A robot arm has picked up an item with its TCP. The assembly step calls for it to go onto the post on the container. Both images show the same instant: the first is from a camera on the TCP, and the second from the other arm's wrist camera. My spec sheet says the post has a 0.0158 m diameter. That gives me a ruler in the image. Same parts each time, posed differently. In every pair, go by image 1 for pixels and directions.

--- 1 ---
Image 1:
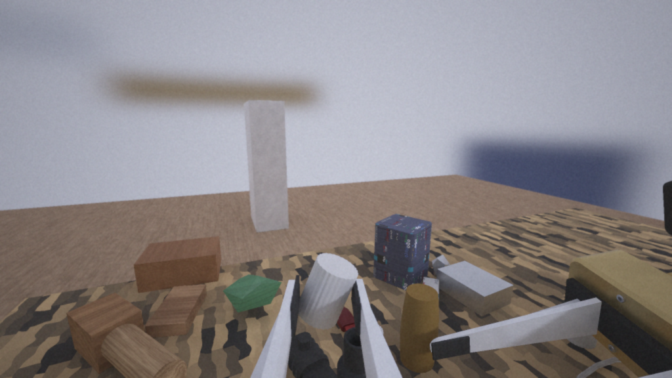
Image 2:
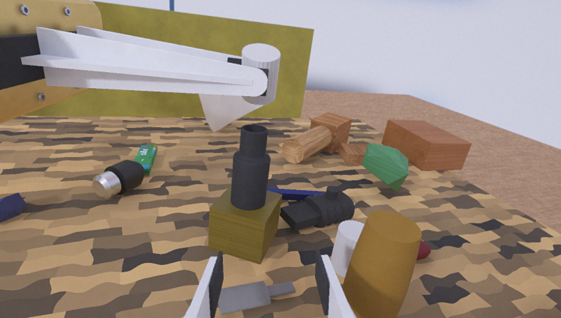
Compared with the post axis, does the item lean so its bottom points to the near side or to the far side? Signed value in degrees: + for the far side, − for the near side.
-0.6
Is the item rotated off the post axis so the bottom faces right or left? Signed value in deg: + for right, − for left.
-21.4
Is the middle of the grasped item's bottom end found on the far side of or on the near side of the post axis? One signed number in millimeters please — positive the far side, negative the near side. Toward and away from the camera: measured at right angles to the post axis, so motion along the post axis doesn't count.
-1.3
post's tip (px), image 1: (358, 336)
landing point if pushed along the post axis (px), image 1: (317, 338)
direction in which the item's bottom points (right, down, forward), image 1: [-0.37, 0.91, 0.21]

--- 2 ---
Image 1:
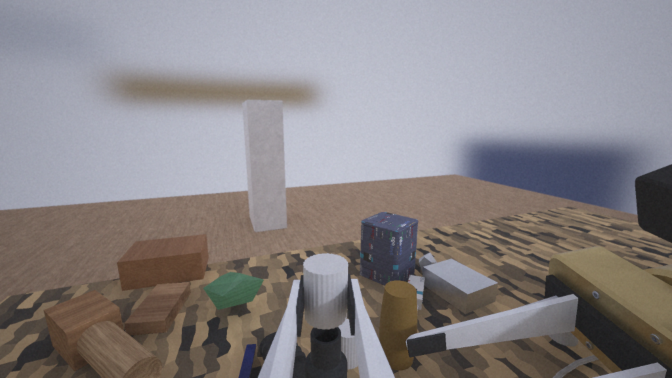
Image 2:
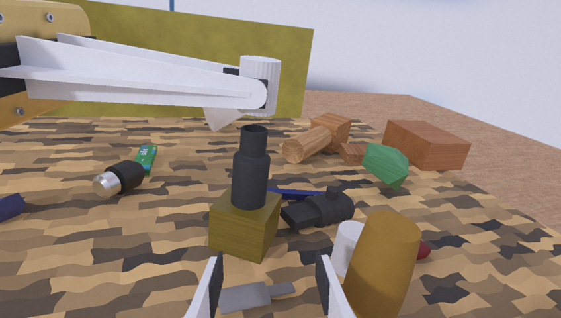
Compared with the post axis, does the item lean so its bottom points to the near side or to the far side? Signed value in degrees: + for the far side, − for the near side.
0.0
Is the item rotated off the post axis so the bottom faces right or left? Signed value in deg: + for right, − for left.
0.0
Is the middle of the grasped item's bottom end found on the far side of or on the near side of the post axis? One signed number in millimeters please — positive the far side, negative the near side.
0.0
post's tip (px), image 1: (325, 332)
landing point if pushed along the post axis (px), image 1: (325, 332)
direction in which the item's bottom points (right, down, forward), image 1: [0.00, 0.97, 0.23]

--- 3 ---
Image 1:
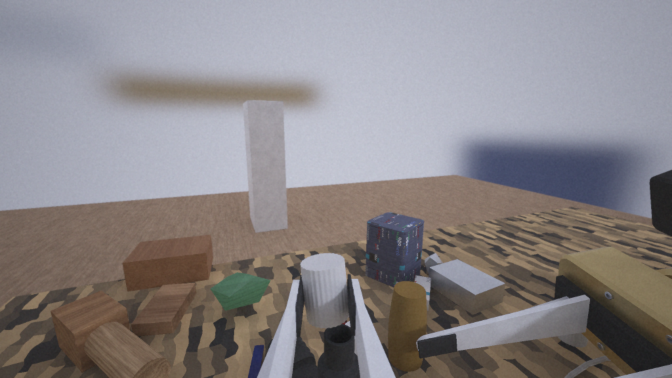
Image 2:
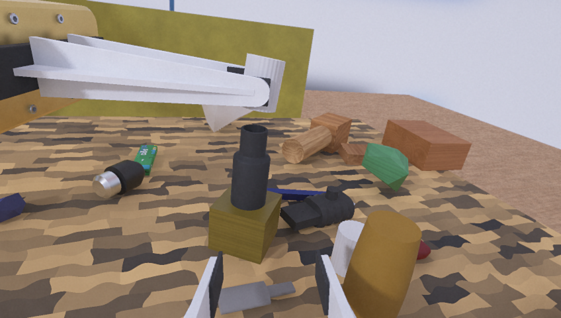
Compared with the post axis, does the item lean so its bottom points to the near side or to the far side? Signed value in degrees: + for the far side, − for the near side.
-4.8
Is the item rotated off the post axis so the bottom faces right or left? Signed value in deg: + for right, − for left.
+5.7
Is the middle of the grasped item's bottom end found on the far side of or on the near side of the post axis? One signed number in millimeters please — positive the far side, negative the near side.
+0.1
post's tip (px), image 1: (339, 333)
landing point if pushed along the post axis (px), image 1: (328, 333)
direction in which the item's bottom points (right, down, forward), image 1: [0.09, 0.99, 0.14]
